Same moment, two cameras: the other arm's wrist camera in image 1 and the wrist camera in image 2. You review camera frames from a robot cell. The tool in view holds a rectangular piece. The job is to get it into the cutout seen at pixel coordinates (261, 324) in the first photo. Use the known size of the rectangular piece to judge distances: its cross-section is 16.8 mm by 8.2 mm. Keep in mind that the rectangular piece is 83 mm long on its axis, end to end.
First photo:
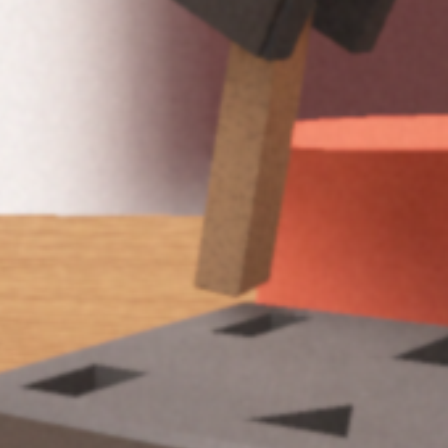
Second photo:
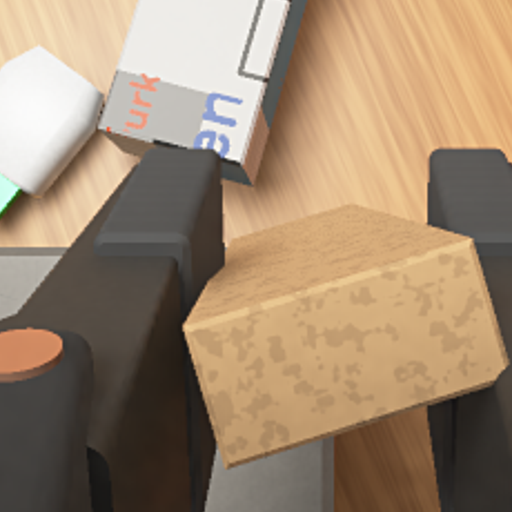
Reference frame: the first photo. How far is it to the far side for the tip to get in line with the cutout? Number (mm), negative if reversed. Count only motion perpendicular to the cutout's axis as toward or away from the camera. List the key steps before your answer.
Tip at [232, 285], cutout at [261, 324]
Gap along the axis ≈ 3.3 mm
Pushed straight in, it lands at [232, 303]
Its miss has a component of 21.7 px to the far side
Scale that way ≈ 1.22 px/mm
Offset = 21.7 / 1.22 = 17.8 mm
Answer: -17.8

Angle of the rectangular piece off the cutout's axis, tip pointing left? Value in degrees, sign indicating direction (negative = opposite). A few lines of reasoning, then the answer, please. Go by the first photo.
Tip at [232, 285]
30 mm back along its center line: [259, 116]
If it were straight, that would be at [227, 113]
The difference has a component of 31.0 px right
At about 5.81 px/mm, that's 31.0 / 5.81 = 5.3 mm
Its back end leans asin(5.3 / 30) = 10° that way, so its tip points left
Answer: 10

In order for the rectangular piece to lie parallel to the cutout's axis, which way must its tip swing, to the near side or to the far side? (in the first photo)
Near side

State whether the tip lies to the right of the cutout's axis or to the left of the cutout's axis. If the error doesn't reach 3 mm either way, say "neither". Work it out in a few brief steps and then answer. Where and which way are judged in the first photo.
Tip at [232, 285], cutout at [261, 324]
Gap along the axis ≈ 3.3 mm
Pushed straight in, it lands at [232, 303]
Its miss has a component of 28.4 px left
Scale that way ≈ 5.92 px/mm
Offset = 28.4 / 5.92 = 4.8 mm
Answer: Left

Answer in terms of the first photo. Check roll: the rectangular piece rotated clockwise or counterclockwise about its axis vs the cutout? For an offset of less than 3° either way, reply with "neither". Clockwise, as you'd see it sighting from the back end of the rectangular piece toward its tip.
Counterclockwise

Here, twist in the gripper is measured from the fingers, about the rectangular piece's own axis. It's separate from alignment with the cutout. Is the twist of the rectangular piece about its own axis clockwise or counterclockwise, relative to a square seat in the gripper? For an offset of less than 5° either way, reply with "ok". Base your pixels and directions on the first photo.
Counterclockwise
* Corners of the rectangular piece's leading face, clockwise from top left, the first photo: [193, 288], [227, 272], [269, 282], [237, 298]
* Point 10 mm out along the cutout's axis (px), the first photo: [260, 264]
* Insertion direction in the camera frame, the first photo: [0.02, 1.00, 0.09]
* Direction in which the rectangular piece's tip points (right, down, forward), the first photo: [-0.15, 0.98, 0.13]
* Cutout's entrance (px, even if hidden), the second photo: [217, 358]
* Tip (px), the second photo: [300, 249]
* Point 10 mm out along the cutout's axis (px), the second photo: [207, 359]
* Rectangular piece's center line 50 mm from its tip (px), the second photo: [319, 289]
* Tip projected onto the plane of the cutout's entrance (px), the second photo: [301, 252]

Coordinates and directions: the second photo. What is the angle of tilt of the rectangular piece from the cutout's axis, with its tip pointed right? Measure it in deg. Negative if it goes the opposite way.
-4

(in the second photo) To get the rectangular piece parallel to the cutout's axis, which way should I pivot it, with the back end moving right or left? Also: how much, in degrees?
Left, 4°
